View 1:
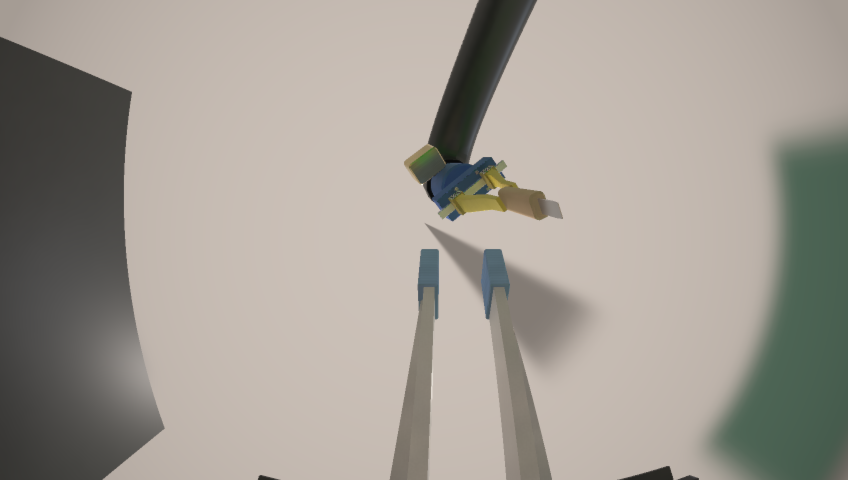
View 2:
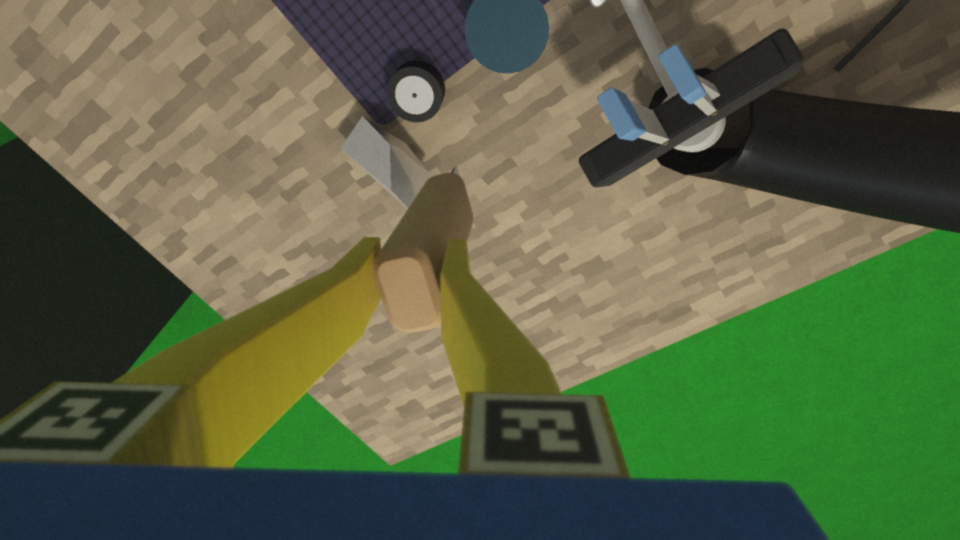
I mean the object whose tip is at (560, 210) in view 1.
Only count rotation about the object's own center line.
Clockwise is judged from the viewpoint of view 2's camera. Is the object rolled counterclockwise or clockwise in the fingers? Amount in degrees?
counterclockwise, 15°
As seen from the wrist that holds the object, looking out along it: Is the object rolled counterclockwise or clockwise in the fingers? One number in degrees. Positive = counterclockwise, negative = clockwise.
15
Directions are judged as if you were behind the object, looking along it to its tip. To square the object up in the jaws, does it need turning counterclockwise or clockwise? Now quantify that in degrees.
clockwise, 15°
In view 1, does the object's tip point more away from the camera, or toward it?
toward
